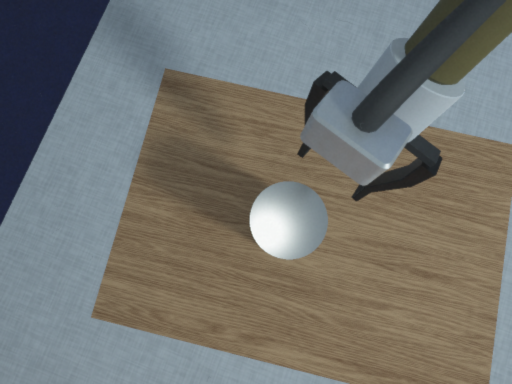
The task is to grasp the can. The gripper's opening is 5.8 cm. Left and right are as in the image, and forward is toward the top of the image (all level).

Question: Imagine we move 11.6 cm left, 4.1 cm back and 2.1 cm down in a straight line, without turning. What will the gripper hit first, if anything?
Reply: The can
